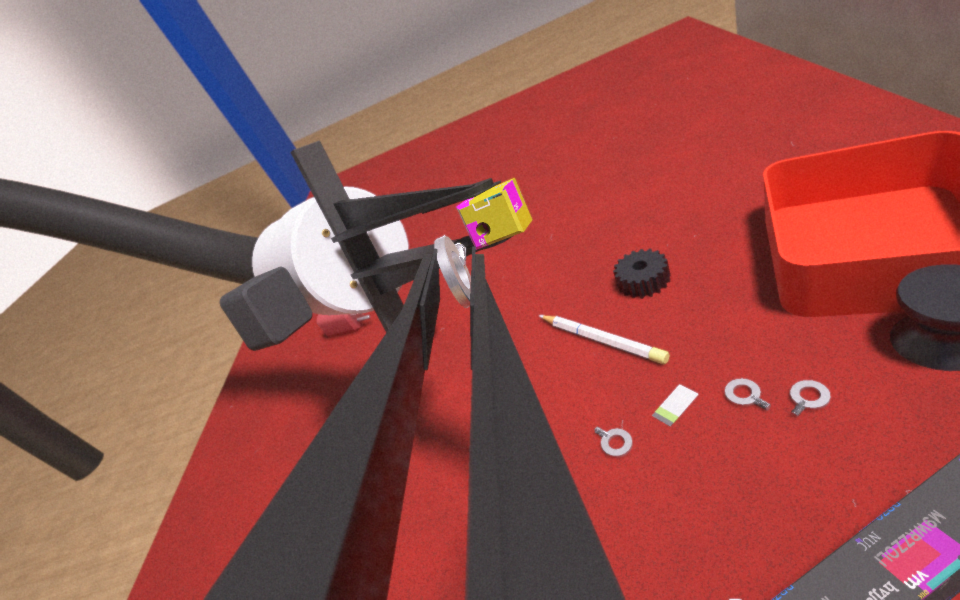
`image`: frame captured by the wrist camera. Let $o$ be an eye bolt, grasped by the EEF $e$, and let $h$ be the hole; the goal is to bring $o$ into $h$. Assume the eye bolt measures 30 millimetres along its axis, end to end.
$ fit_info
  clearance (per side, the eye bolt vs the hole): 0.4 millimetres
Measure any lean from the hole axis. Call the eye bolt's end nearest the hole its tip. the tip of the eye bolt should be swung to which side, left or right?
right
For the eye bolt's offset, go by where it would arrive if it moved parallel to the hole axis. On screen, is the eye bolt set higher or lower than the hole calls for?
higher
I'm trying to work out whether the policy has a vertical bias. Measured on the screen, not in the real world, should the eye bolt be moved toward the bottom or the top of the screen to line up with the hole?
Bottom
